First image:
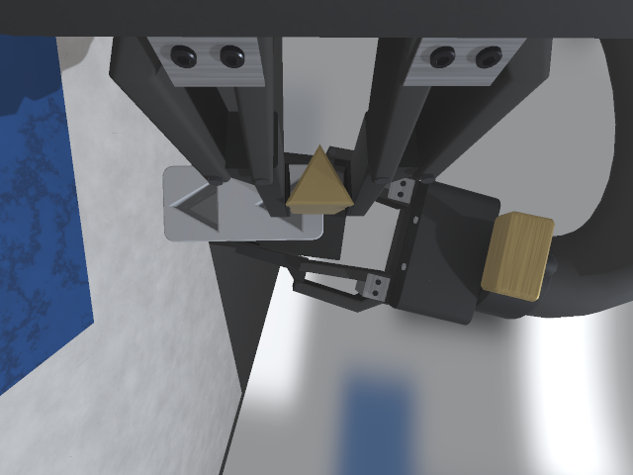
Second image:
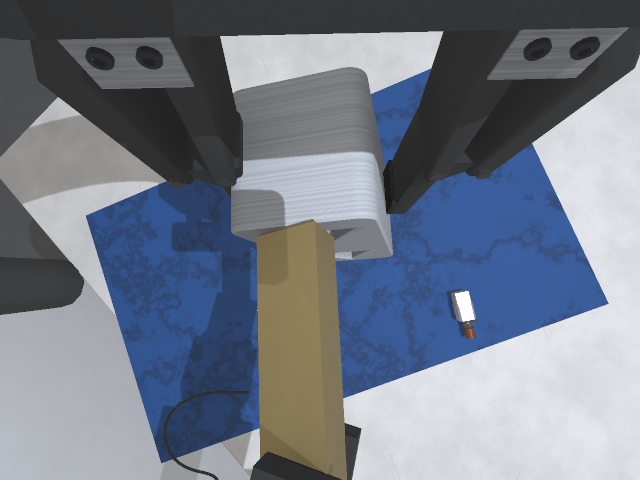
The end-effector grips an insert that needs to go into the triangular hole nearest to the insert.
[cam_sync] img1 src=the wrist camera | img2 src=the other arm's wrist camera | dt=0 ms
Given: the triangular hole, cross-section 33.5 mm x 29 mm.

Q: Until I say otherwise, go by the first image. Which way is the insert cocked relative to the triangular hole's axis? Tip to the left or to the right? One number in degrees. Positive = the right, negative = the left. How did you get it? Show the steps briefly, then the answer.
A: Tip at [313, 202]
50 mm back along its center line: [316, 194]
If it were straight, that would be at [316, 194]
The difference has a component of 0.0 px to the right
At about 1.96 px/mm, that's 0.0 / 1.96 = 0.0 mm
Its rear end leans asin(0.0 / 50) = 0° that way
Final answer: 0

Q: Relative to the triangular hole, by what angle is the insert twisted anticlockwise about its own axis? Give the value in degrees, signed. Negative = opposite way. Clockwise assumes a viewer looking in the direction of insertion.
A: 29

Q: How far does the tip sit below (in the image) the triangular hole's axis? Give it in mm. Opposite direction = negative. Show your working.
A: Tip at [313, 202], triangular hole at [286, 204]
Gap along the axis ≈ 0.2 mm
Pushed straight in, it lands at [313, 202]
Its miss has a component of 2.5 px toward the top of the picture
Scale that way ≈ 1.53 px/mm
Offset = 2.5 / 1.53 = 1.6 mm
Final answer: -1.6
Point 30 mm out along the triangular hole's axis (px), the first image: [283, 200]
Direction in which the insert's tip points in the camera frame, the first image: [-0.03, -0.03, 1.00]
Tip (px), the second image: [301, 228]
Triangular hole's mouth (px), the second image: [319, 237]
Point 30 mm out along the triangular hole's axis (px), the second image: [323, 320]
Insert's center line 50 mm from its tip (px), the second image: [308, 393]
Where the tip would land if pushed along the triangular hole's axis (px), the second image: [301, 228]
